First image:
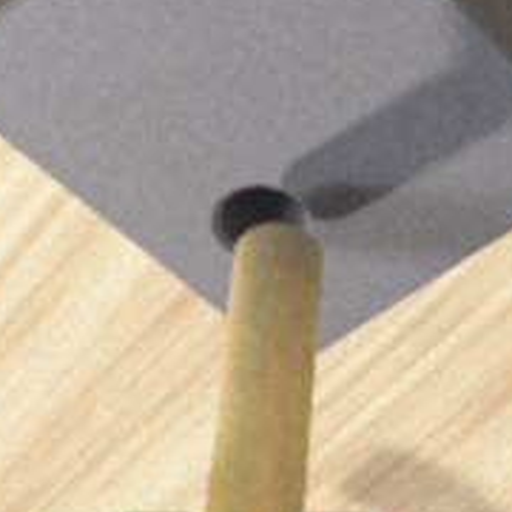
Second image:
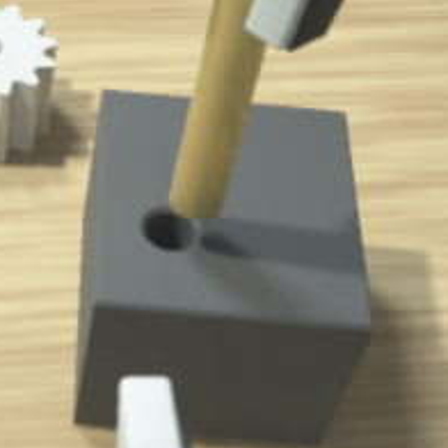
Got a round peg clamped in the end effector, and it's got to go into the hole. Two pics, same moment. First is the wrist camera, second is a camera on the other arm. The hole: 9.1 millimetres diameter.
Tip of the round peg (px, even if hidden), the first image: (279, 253)
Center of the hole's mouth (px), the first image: (262, 224)
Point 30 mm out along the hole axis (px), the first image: (239, 432)
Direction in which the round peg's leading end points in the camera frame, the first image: [0.00, -0.75, 0.67]
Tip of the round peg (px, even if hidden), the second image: (195, 203)
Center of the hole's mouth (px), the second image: (171, 228)
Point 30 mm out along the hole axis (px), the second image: (203, 91)
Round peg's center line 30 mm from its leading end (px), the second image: (231, 59)
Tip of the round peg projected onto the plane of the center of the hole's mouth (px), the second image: (188, 231)
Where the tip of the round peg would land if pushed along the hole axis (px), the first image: (283, 211)
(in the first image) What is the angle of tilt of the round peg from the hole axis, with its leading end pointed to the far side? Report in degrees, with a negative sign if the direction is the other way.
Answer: 0
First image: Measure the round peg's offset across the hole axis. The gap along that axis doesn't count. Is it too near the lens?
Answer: Yes
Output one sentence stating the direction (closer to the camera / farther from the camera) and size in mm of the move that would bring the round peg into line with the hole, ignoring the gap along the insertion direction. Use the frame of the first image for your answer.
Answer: Move it 2.1 mm farther from the camera.
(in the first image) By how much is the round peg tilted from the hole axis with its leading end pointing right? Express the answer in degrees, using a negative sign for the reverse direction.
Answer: 0
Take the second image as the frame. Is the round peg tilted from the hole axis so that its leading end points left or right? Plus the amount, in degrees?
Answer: 0°
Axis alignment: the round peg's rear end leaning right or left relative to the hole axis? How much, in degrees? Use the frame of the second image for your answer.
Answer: 0°
